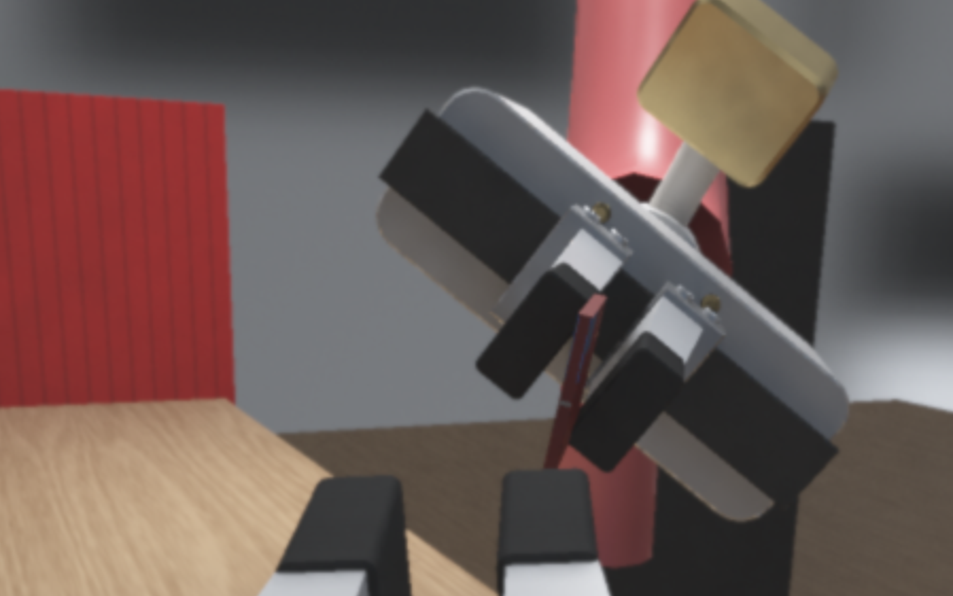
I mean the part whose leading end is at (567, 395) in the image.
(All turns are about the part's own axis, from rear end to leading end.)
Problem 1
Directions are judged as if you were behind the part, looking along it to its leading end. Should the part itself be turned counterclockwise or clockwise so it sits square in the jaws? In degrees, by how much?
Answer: 26° counterclockwise
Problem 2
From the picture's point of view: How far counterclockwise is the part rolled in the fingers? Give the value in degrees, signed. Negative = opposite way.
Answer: 26
